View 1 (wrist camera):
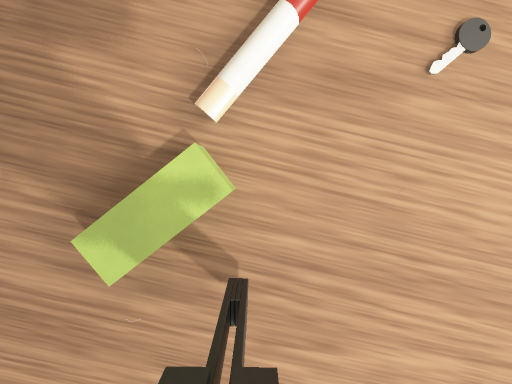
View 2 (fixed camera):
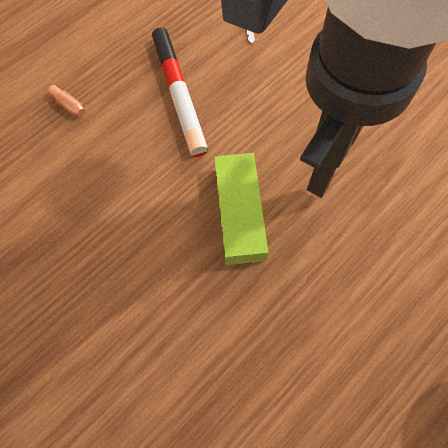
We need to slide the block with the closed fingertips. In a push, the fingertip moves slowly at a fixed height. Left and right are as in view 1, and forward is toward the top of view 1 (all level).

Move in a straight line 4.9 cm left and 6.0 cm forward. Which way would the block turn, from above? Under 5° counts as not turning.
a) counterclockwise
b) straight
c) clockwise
a
